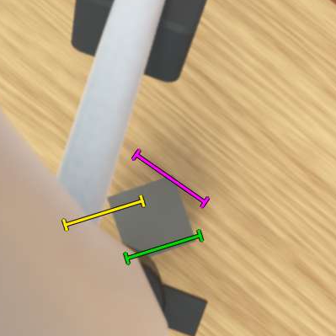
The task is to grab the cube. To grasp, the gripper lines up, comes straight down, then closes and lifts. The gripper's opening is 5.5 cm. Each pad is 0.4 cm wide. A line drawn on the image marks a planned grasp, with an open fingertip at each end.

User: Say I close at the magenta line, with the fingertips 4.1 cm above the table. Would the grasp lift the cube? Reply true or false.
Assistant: false
